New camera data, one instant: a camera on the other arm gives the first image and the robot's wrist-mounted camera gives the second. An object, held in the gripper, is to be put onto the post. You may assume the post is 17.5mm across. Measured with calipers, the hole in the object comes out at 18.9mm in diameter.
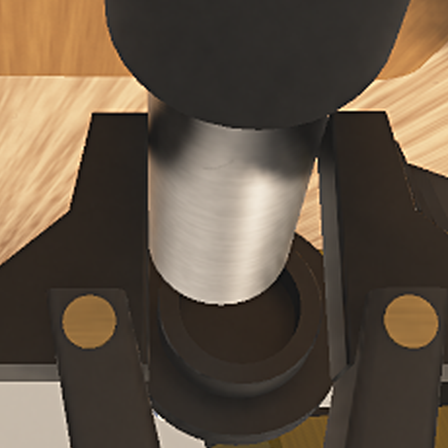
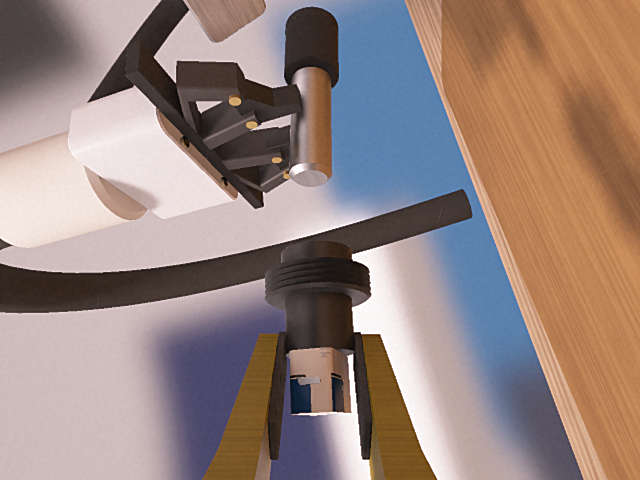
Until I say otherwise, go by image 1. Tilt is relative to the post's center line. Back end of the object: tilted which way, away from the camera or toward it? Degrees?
Away from the camera, 2°

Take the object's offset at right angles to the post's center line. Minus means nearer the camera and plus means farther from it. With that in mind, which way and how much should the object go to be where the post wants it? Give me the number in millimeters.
-5 mm

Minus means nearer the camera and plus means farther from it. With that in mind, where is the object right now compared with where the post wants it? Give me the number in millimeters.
+5 mm

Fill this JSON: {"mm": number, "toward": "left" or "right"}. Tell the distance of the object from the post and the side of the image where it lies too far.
{"mm": 4, "toward": "right"}

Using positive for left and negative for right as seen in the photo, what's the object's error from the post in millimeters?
-4 mm

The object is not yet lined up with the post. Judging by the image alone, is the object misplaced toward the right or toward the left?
Toward the right
